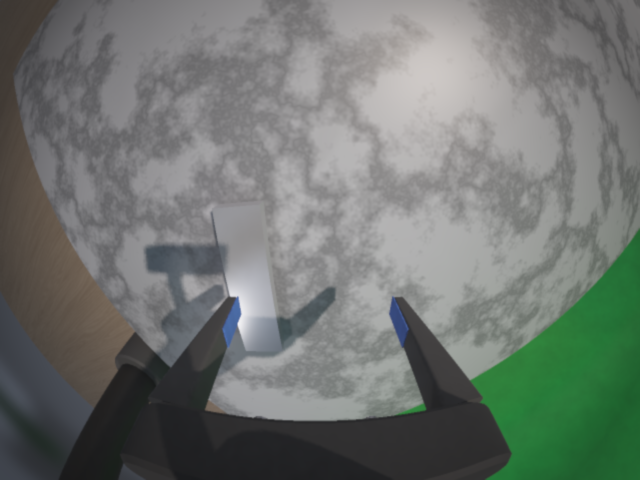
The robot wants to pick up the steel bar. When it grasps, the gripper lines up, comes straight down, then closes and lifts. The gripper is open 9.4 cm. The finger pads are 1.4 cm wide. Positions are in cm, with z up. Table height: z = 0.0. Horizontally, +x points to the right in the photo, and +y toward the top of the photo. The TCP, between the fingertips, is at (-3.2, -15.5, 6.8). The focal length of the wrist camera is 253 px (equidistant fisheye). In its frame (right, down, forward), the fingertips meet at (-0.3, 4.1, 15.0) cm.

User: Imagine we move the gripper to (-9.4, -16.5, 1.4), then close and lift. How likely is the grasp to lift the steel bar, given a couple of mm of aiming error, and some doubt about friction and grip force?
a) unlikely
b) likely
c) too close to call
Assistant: c

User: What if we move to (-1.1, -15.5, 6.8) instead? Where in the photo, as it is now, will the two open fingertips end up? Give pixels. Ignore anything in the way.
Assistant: (274, 306) and (421, 303)

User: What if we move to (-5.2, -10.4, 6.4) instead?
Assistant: (198, 224) and (364, 224)
